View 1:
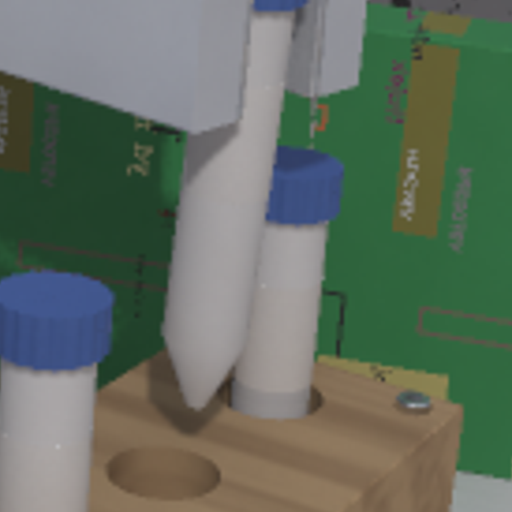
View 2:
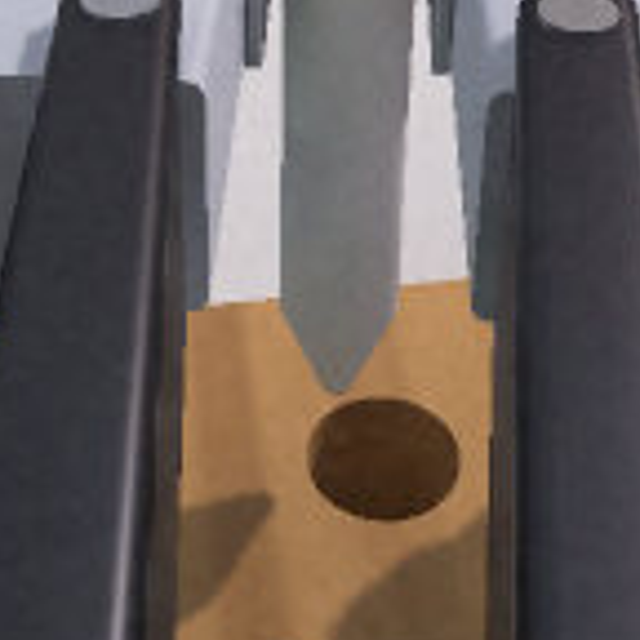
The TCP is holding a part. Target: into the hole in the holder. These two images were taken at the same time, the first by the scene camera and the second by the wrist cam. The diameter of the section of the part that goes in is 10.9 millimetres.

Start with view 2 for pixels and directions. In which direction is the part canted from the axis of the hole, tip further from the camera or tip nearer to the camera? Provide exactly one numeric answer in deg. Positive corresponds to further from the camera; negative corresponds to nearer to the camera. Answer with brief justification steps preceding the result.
If it were straight, the part would be seen about 44° from end-on
It's seen about 48° from end-on
Its top leans 48 - 44 = 4° further from the camera, so its tip points nearer to the camera
Answer: -4

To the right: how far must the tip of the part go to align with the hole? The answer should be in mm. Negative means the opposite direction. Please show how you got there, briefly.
Tip at (335, 384), hole at (383, 456)
Gap along the axis ≈ 8.6 mm
Pushed straight in, it lands at (333, 450)
Its miss has a component of 49.5 px to the left
Scale that way ≈ 10.34 px/mm
Offset = 49.5 / 10.34 = 4.8 mm
Answer: 4.8

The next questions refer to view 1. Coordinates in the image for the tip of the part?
(195, 403)

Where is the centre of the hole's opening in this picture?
(163, 472)

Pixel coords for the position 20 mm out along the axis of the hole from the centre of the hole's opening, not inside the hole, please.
(175, 331)

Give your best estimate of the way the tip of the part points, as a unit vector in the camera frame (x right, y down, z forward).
[-0.14, 0.91, 0.39]

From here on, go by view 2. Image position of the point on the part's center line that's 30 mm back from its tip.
(345, 112)

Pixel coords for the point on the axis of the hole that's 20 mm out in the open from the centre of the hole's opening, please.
(391, 297)

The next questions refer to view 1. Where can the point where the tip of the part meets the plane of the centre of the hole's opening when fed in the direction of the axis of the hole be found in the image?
(190, 462)

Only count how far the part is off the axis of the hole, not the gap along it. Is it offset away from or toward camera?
Away

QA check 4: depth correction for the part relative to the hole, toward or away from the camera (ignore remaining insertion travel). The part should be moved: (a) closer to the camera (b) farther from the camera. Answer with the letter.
a
